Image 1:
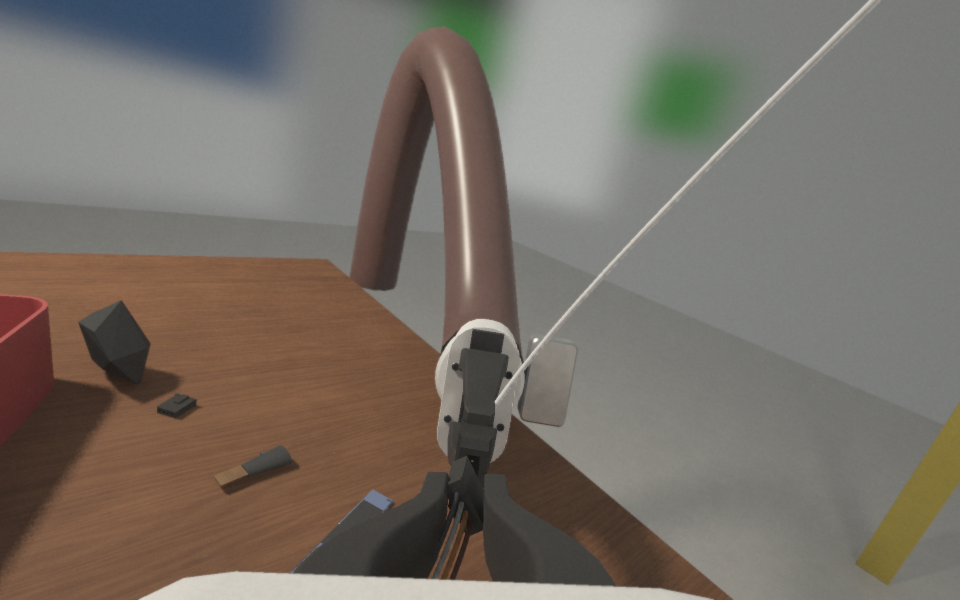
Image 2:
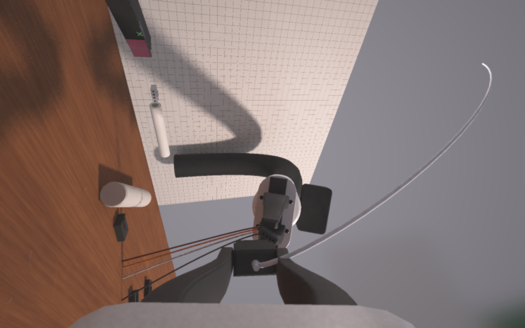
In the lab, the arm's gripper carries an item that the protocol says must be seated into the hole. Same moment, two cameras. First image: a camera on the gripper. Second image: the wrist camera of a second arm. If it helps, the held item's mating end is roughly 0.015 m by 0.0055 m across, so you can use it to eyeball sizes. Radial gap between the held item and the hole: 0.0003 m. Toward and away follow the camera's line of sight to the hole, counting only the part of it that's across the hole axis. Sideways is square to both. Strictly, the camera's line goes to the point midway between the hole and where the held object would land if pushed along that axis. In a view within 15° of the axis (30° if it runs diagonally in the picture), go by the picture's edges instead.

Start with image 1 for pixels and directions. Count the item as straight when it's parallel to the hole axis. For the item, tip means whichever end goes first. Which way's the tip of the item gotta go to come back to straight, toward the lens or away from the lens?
Toward

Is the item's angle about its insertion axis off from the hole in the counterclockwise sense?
Yes.

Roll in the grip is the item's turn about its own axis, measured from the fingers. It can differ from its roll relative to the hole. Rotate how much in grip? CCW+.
-27.4°

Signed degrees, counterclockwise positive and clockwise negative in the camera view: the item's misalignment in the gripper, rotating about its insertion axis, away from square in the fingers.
27.4°

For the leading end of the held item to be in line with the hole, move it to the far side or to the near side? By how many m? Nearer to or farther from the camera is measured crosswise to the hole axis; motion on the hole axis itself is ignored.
0.0151 m to the far side

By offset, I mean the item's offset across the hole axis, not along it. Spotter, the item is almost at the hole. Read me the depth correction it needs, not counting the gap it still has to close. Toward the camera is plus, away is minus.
-15.1 mm

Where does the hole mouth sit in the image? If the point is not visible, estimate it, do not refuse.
x=470, y=473

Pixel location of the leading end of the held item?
x=469, y=478

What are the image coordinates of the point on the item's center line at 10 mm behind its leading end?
x=466, y=493

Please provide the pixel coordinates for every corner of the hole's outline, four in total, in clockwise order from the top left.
x=465, y=454, x=480, y=456, x=475, y=491, x=460, y=489

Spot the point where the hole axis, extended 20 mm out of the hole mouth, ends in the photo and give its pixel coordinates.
x=467, y=504

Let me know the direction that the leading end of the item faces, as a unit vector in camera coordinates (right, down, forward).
[0.07, -0.05, 1.00]

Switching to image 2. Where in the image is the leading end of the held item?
x=268, y=237

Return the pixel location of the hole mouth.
x=251, y=248

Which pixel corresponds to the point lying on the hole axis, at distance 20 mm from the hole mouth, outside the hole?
x=249, y=239

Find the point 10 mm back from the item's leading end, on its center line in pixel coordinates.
x=267, y=234

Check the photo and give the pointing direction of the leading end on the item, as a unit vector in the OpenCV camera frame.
[0.01, -0.07, -1.00]

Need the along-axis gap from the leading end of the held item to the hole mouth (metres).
0.0274

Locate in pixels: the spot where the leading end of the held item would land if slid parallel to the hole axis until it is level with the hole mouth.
x=274, y=249

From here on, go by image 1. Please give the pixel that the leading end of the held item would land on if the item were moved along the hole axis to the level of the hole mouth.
x=473, y=438
